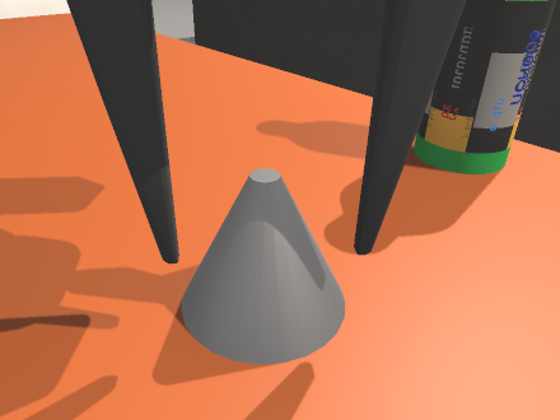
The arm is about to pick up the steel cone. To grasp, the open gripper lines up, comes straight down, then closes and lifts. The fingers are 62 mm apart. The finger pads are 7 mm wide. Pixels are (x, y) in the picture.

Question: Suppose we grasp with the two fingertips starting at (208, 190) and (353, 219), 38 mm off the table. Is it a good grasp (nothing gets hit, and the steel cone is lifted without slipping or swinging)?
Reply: No.
